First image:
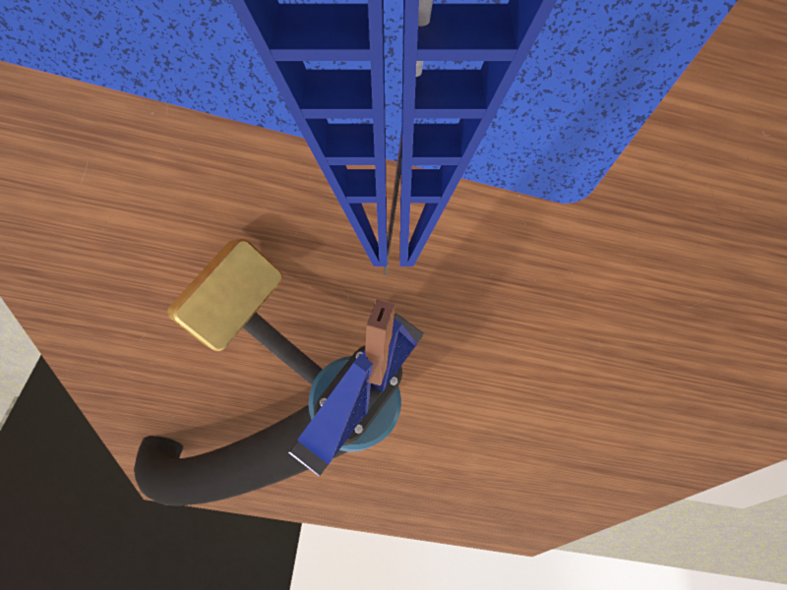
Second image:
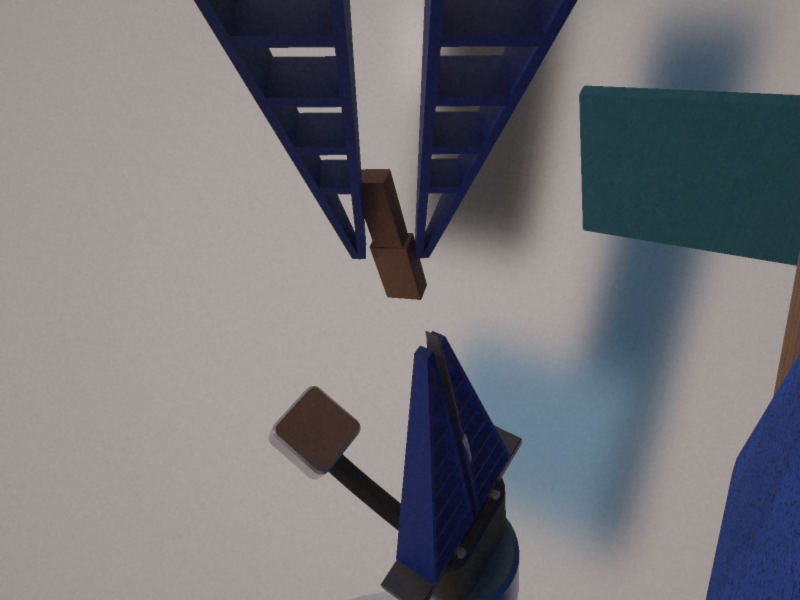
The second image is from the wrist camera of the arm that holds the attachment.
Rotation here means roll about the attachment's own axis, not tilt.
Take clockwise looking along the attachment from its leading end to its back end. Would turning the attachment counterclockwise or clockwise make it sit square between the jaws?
Clockwise

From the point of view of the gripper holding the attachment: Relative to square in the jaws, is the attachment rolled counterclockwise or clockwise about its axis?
Clockwise

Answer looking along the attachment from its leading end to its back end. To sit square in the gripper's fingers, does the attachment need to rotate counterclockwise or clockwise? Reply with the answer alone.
Clockwise
